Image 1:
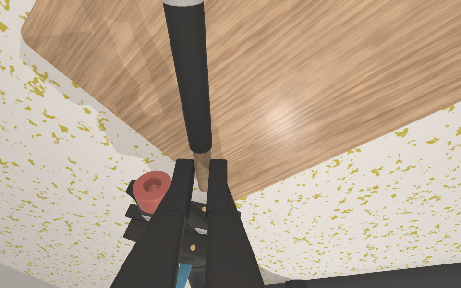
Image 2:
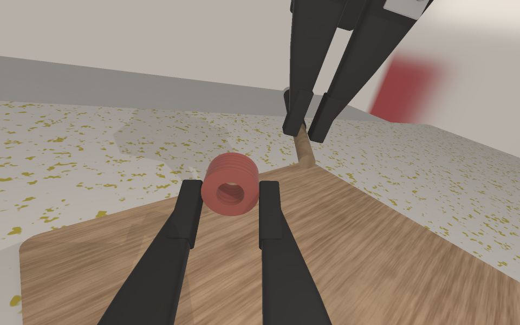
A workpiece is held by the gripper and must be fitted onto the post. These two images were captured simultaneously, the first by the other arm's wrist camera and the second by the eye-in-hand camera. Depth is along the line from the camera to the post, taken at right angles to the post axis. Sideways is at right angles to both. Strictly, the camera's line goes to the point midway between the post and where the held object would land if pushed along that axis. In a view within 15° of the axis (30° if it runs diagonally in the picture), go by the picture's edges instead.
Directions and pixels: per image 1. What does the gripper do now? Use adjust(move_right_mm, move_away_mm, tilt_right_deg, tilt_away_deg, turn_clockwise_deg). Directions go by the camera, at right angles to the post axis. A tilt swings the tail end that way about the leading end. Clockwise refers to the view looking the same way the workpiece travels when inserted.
adjust(29.7, -21.5, 3, 6, 0)
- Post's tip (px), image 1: [205, 185]
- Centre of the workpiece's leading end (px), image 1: [152, 184]
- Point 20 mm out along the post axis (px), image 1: [207, 201]
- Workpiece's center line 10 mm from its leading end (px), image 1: [155, 193]
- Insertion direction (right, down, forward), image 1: [0.03, -0.67, -0.74]
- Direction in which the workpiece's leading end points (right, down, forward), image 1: [0.04, -0.76, -0.65]
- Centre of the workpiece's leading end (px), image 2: [233, 174]
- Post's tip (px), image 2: [307, 162]
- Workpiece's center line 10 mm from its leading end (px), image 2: [231, 187]
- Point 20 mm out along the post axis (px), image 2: [314, 189]
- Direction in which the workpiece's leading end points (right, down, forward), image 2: [-0.02, -0.49, 0.87]
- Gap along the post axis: 12.1 mm
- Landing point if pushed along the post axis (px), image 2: [235, 159]
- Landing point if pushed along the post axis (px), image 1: [147, 174]
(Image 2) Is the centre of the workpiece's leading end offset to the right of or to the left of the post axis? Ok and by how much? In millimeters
Left, 36.4 mm
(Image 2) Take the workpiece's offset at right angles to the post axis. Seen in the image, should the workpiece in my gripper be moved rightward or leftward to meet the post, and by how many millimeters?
Rightward, 36.4 mm
